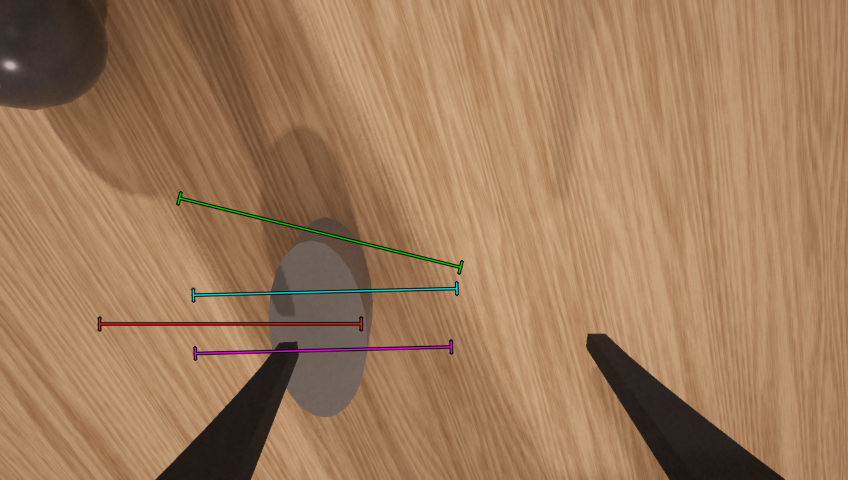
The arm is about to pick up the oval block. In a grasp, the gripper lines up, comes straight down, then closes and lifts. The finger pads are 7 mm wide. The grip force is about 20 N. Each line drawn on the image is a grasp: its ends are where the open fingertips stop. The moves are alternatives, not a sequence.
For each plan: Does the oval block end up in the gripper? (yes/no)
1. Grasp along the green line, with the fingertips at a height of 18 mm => no
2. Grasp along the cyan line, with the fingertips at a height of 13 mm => yes
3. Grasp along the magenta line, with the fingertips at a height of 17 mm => yes
